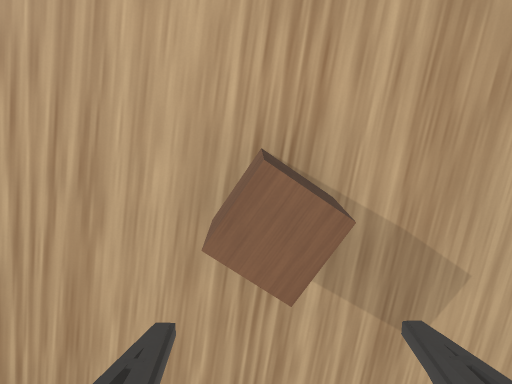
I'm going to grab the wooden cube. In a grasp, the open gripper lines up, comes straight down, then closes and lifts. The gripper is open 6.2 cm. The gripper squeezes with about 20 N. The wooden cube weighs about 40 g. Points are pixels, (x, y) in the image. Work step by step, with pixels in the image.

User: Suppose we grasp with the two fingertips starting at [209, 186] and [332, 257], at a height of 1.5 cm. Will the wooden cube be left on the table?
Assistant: Way in: clear.
The fingers overlap it by 2.5 cm from their tips.
Width at the pads: 4.0 cm
Once gripped, the pads press on it head-on.
Weight: about 40 g
Center of mass: [275, 220], 0.3 cm horizontally from the middle of where it's gripped
The pads can hold that.
Answer: No.
